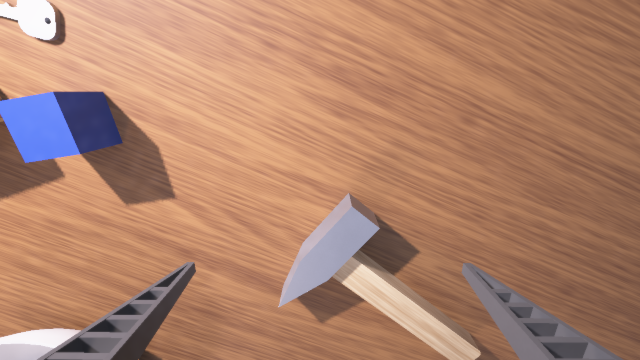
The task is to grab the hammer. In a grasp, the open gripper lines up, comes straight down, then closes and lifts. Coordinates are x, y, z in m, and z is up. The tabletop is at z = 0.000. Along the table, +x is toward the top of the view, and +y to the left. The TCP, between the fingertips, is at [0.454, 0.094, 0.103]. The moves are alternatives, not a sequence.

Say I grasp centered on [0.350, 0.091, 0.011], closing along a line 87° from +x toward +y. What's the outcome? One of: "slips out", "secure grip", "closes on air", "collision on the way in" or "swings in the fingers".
collision on the way in

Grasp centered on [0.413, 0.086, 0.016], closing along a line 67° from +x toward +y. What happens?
It's held firmly, and lifts cleanly.

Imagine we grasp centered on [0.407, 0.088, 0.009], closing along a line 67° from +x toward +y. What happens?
It's held firmly, and lifts cleanly.

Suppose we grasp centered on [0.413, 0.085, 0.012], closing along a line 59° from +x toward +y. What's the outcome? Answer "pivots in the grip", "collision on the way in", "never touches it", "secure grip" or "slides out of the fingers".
secure grip

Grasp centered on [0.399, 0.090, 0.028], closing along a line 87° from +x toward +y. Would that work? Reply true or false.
false

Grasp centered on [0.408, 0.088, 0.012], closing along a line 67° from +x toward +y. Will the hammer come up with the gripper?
Yes
